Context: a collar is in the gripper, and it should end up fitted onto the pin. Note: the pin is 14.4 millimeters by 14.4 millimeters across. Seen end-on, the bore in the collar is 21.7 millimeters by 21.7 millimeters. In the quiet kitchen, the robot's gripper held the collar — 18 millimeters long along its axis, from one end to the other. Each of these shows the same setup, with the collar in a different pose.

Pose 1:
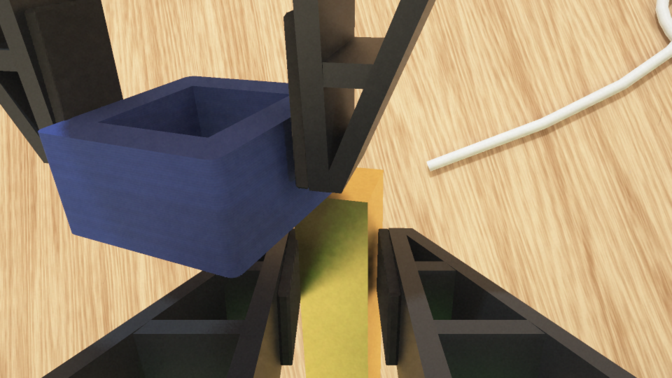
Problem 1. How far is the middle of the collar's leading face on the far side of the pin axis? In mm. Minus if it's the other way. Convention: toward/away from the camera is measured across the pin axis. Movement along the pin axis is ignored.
-7
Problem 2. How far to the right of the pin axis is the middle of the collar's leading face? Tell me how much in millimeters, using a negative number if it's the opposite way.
-23
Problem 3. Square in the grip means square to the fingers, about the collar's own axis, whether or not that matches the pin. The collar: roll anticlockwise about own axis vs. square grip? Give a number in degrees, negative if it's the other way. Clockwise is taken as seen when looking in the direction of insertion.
-11
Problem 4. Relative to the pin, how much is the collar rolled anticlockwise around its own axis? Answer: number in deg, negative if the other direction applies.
-11
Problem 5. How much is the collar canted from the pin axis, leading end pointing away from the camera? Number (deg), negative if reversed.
-1
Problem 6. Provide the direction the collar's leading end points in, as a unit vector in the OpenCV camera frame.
[0.06, 0.89, 0.44]

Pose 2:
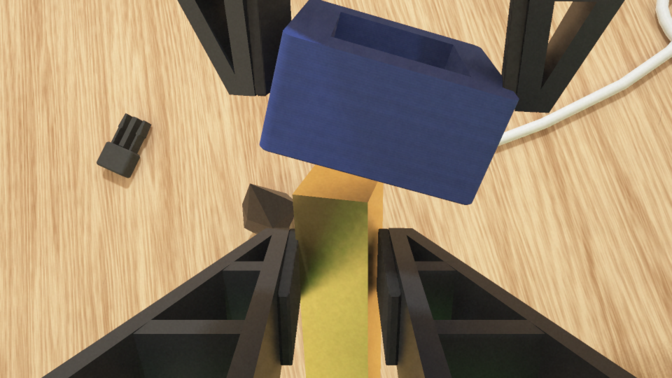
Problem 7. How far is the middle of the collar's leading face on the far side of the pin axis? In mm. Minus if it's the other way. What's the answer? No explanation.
-2
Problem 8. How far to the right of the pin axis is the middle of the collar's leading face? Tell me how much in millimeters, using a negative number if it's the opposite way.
6
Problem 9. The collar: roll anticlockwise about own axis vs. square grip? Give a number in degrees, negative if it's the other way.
12
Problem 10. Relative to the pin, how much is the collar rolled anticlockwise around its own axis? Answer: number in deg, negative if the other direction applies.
11
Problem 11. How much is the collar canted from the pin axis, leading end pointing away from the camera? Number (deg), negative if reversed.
2
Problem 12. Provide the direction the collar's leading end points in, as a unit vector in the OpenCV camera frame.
[-0.26, 0.84, 0.47]

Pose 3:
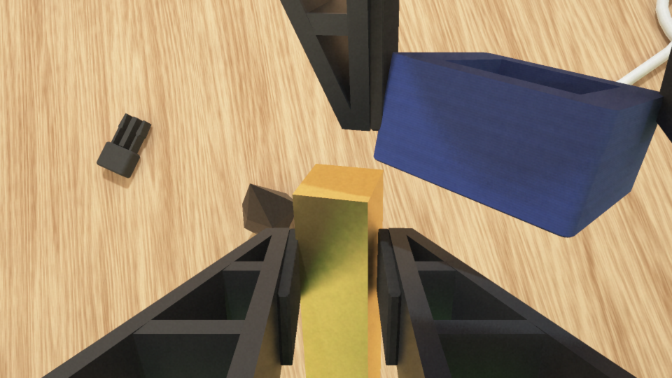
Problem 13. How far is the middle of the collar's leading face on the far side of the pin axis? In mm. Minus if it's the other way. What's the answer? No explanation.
-3
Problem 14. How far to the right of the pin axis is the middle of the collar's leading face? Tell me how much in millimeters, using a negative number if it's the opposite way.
30
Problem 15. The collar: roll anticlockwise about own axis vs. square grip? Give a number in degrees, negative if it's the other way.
-26
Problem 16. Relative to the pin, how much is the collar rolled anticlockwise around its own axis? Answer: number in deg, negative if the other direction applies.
-26
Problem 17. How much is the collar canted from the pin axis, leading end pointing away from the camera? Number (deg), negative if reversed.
-6
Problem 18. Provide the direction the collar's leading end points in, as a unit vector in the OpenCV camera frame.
[-0.15, 0.91, 0.38]

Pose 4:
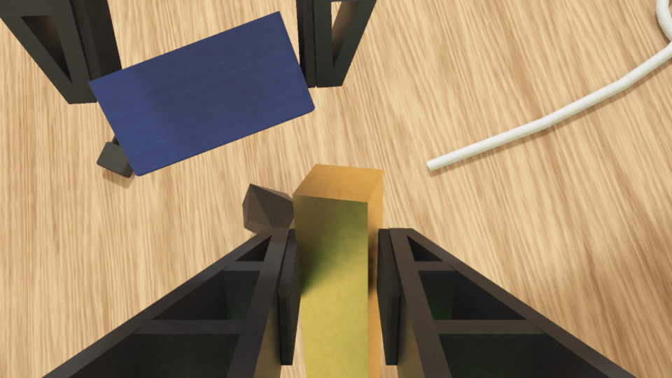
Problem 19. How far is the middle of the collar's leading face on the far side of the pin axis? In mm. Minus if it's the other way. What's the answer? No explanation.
15
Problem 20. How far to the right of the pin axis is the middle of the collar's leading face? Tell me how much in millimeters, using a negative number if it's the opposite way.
-21
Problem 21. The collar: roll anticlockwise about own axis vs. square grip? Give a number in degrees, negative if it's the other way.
-1
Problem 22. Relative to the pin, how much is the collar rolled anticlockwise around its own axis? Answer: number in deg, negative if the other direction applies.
24
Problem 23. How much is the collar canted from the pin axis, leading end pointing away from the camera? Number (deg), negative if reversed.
-9
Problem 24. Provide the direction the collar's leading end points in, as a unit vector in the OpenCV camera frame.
[0.33, 0.88, 0.33]

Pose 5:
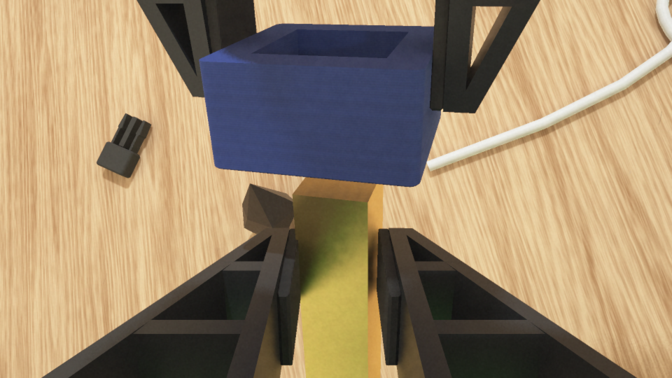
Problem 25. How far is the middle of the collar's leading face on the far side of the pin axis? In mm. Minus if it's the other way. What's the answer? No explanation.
0
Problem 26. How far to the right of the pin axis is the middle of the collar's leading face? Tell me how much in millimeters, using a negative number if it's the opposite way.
0
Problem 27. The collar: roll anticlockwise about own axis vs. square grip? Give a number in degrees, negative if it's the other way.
0
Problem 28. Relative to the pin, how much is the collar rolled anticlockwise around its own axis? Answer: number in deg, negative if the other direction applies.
0
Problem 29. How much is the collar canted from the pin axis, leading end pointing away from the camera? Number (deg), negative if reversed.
0
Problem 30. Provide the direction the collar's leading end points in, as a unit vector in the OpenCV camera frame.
[0.03, 0.89, 0.45]

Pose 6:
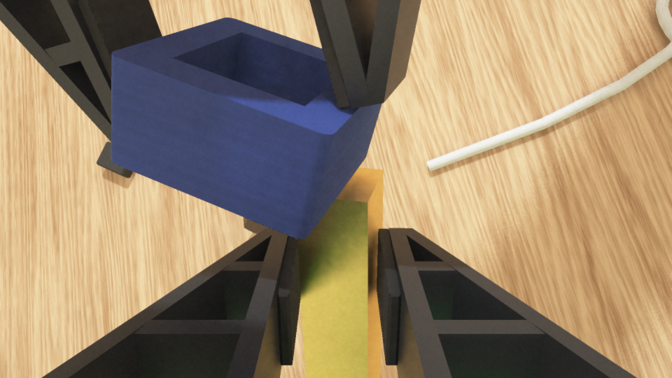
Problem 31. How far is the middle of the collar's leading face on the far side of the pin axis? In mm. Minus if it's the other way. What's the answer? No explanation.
-3
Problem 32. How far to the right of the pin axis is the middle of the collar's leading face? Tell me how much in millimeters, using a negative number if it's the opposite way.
-16
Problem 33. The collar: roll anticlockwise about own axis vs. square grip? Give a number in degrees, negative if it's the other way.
0
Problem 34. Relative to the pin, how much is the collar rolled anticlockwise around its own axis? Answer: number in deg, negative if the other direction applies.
-3
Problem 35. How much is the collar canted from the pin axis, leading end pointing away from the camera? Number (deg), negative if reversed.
6
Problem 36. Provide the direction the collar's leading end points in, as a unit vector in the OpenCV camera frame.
[-0.23, 0.83, 0.52]

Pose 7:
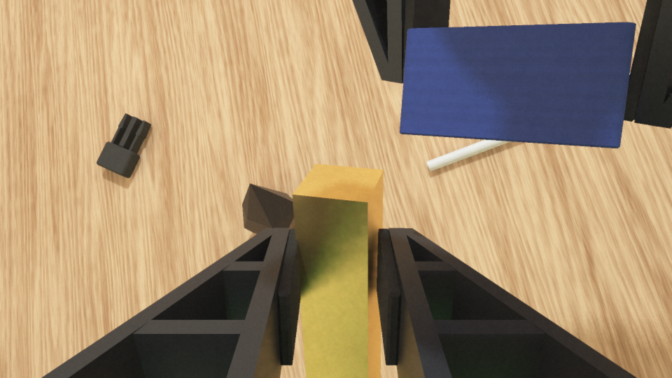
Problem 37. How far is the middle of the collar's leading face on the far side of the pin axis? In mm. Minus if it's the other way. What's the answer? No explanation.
6
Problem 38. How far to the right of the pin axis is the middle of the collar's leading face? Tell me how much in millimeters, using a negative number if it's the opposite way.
33
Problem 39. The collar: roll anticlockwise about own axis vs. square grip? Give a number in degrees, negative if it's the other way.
9
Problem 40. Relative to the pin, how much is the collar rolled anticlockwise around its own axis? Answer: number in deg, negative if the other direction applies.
-12
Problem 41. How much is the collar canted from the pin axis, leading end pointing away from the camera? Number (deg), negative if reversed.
-20
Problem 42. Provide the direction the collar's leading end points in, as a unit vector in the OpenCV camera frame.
[-0.06, 0.99, 0.13]
